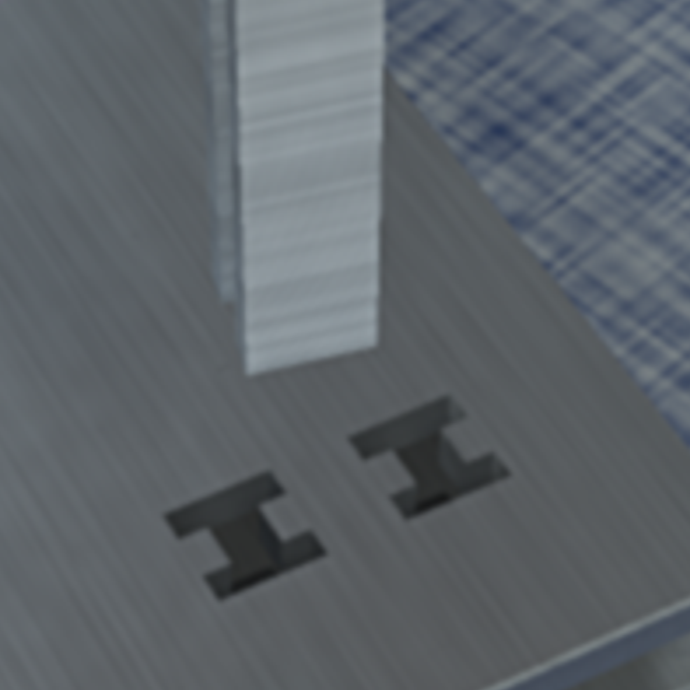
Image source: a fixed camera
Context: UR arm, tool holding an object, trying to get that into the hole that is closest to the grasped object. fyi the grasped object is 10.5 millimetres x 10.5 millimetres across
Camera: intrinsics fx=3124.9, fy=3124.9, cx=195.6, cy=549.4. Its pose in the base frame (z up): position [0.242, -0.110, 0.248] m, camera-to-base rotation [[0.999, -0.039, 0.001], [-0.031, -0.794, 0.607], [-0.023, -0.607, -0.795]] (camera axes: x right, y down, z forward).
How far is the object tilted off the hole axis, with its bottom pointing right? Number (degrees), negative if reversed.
+0.5
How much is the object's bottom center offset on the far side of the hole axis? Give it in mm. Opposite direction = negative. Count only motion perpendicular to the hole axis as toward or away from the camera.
-2.1
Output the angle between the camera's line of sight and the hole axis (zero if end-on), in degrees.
37.6°
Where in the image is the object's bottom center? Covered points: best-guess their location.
[293, 314]
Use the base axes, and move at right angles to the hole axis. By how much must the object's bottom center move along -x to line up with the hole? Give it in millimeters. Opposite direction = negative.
+4.1
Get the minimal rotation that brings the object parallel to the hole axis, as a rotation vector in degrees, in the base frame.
[-1, 1, 0]
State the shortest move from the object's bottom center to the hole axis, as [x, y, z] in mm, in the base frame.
[-4.1, 2.2, 0.0]
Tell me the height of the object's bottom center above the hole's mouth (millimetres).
31.2 mm
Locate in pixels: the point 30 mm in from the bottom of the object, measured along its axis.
[290, 42]
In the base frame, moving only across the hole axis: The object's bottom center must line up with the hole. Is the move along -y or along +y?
+y
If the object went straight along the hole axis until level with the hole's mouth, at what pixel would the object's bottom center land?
[292, 552]
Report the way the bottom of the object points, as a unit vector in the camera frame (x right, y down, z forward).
[0.03, 0.59, 0.81]
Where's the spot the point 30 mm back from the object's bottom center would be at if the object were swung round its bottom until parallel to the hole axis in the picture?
[294, 35]
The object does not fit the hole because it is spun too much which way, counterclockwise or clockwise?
clockwise
